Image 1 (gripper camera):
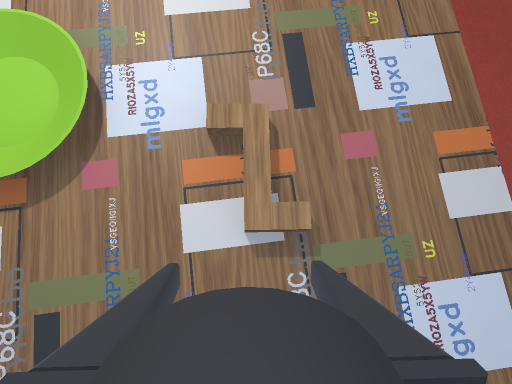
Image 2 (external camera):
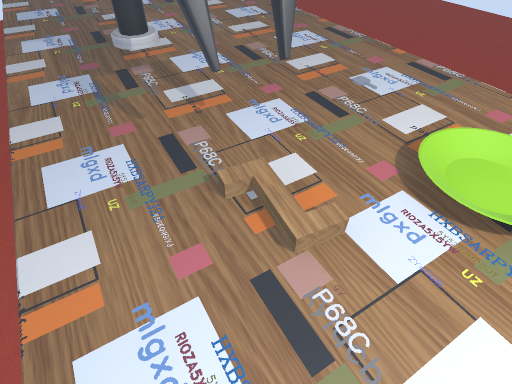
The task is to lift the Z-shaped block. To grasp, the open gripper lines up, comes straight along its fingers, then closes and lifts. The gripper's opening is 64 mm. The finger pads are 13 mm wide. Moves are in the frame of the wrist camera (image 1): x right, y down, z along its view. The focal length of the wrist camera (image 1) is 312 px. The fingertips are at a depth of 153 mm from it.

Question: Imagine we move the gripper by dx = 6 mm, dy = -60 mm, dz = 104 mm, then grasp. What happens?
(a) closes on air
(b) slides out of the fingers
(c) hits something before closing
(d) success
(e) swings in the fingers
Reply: d

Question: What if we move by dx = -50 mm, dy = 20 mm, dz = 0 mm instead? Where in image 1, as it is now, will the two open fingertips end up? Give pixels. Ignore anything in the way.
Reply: (75, 315) and (208, 312)

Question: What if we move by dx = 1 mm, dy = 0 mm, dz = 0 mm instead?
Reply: (182, 274) and (313, 271)

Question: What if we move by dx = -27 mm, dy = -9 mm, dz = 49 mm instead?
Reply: (156, 240) and (256, 239)

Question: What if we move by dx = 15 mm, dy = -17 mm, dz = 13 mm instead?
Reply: (213, 236) and (334, 234)

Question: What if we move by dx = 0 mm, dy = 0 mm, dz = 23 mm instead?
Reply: (189, 263) and (303, 261)

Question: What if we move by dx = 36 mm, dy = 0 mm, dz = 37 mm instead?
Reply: (254, 258) and (359, 256)

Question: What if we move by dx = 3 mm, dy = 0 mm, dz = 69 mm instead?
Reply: (208, 248) and (298, 246)

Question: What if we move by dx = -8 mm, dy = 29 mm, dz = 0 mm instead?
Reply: (162, 333) and (293, 329)
